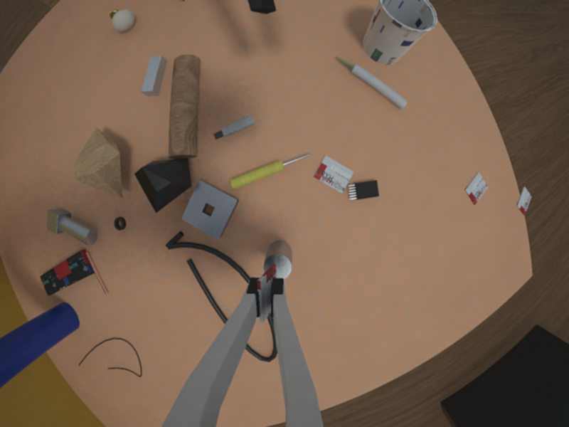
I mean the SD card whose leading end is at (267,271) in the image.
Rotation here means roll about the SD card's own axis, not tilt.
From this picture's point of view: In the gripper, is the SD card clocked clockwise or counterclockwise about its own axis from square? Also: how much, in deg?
19° clockwise
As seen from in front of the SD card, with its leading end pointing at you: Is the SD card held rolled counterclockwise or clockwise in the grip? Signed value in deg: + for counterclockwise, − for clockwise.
-19
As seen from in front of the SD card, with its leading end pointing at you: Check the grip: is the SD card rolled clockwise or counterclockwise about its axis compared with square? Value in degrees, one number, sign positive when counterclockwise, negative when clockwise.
-19
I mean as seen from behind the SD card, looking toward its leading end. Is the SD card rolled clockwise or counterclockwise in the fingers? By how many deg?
19° counterclockwise
